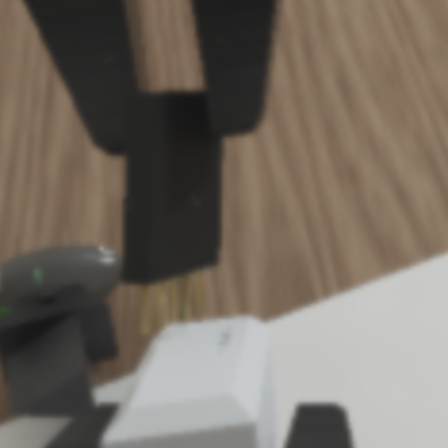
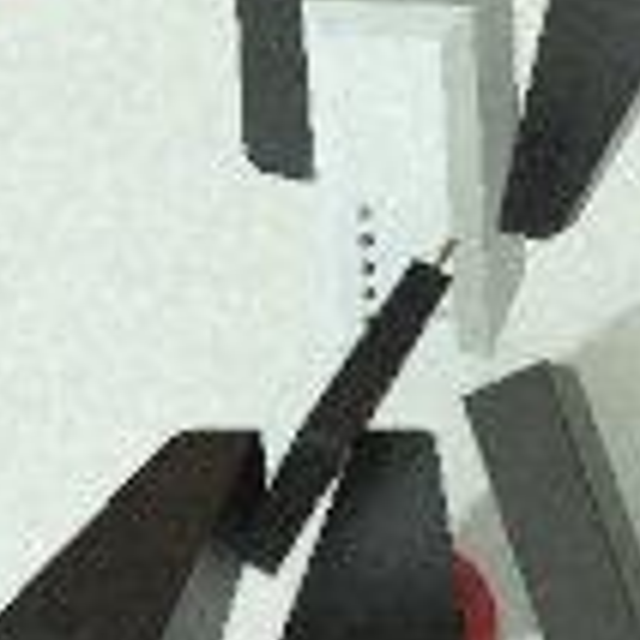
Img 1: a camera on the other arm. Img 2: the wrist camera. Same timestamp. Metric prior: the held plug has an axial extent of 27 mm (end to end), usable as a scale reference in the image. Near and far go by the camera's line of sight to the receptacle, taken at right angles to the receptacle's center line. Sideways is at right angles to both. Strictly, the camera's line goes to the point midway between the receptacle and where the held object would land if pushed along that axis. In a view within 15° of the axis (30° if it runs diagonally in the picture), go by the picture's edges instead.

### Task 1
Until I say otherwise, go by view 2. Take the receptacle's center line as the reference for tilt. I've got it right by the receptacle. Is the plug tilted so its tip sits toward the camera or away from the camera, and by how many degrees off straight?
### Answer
Tip toward the camera, 5°
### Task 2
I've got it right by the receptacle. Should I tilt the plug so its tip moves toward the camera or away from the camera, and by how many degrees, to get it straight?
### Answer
Tip away from the camera, 5°
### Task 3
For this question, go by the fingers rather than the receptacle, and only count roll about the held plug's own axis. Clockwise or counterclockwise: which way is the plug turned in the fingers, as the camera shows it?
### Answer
clockwise
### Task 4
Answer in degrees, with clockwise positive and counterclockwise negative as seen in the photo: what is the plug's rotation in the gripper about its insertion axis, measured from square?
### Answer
+28°
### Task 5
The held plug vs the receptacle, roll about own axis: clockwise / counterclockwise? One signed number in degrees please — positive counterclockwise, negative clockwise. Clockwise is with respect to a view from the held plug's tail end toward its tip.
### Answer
-28
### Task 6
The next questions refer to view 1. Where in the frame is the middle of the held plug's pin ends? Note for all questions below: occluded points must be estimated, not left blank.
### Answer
(172,324)
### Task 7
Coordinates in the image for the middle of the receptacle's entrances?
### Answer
(223,336)
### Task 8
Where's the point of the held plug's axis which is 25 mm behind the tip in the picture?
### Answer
(177,105)
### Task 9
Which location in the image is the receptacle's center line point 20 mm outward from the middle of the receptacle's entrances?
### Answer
(210,163)
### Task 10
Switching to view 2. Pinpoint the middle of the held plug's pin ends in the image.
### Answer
(426,285)
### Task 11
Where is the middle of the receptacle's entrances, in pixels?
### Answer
(367,267)
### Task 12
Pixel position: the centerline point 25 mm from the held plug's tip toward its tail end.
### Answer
(296,488)
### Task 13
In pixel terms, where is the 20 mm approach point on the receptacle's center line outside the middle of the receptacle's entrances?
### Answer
(283,410)
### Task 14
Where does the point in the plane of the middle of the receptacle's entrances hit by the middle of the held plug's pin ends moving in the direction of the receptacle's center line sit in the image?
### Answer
(433,272)
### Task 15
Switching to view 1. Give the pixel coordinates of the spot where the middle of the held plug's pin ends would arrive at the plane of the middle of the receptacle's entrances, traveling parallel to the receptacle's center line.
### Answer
(173,342)
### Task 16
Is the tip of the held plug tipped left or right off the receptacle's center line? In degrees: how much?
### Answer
Left, 6 deg
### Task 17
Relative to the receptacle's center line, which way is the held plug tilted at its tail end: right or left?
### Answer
Right
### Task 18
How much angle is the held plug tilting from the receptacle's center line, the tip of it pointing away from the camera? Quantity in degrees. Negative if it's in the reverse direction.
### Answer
-2
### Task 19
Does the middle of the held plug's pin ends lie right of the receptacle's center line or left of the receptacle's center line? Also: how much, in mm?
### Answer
Left, 6 mm
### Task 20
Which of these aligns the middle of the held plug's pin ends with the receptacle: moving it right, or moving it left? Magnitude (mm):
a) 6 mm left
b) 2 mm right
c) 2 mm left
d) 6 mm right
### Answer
d
